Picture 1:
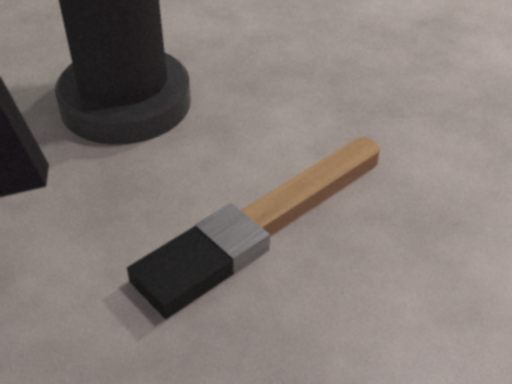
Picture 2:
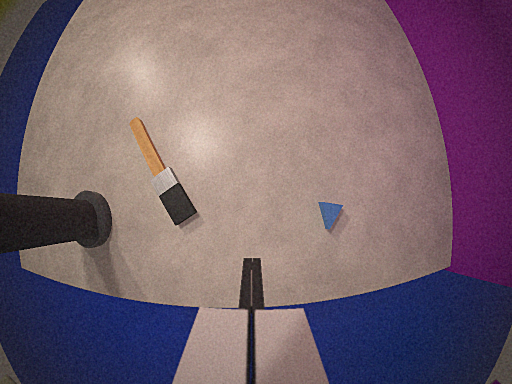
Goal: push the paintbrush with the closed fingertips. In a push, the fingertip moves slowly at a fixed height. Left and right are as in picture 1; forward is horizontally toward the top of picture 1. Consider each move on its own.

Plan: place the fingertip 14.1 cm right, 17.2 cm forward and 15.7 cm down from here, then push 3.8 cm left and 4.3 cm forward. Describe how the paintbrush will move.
It slides, and turns counterclockwise by about 25° (seen from above).

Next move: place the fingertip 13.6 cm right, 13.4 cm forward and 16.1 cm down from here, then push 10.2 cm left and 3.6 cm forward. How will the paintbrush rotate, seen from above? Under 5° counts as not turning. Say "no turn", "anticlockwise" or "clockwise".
anticlockwise

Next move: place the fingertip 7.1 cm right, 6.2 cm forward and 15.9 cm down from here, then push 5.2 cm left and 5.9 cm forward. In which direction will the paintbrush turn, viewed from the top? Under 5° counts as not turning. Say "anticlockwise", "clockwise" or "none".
clockwise

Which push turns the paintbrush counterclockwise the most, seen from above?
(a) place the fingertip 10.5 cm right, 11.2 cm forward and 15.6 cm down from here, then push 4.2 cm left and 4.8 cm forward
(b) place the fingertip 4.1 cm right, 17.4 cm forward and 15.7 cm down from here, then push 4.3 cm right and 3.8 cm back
(a)

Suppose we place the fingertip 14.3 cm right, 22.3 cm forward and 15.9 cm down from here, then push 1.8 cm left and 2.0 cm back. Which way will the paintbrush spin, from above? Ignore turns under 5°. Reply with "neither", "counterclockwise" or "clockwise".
neither

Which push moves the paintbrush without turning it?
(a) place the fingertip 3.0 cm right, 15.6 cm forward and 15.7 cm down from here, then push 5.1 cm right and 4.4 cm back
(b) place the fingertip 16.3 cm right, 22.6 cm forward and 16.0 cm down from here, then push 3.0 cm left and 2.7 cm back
(b)

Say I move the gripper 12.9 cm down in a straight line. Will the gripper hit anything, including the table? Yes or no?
No

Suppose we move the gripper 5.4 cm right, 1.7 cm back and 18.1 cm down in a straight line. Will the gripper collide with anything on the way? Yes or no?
Yes
